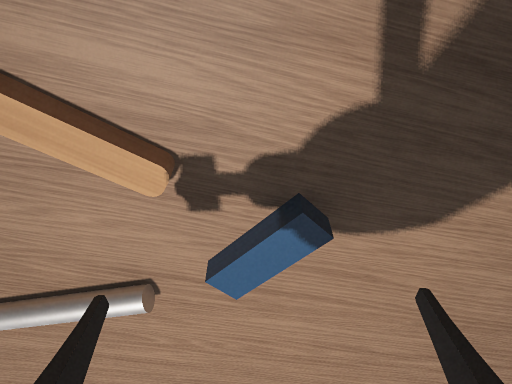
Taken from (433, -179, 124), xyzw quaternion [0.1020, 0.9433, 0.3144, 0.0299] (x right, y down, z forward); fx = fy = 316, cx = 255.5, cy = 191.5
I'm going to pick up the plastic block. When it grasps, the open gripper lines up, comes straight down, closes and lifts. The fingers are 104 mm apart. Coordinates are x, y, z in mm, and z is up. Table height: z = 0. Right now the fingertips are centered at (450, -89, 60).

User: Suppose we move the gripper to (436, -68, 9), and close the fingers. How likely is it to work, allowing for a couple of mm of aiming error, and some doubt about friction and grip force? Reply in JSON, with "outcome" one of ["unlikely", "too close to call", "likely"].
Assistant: {"outcome": "too close to call"}

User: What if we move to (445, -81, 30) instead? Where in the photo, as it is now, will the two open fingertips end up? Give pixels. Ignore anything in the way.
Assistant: (152, 246) and (397, 241)

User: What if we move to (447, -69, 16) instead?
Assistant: (166, 242) and (381, 237)

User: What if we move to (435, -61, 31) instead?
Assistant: (190, 275) and (419, 270)

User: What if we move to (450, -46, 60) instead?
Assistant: (158, 359) and (408, 354)

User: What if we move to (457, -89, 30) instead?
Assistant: (119, 237) and (369, 231)

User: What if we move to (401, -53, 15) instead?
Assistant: (266, 250) and (476, 245)
